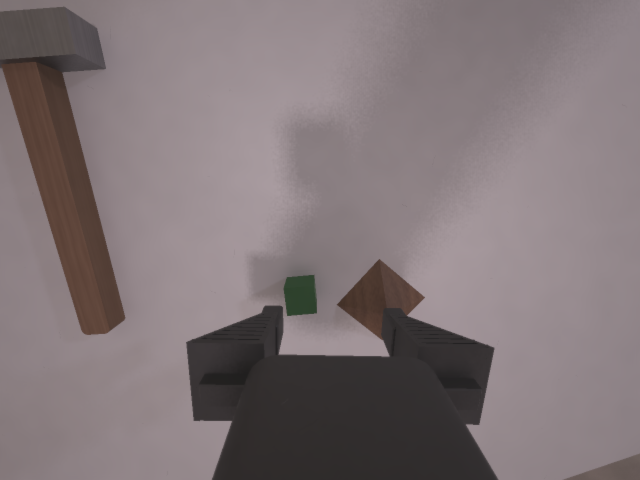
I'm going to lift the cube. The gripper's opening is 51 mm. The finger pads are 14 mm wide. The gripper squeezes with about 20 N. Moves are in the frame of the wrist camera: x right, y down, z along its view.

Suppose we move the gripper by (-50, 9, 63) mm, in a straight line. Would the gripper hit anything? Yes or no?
Yes
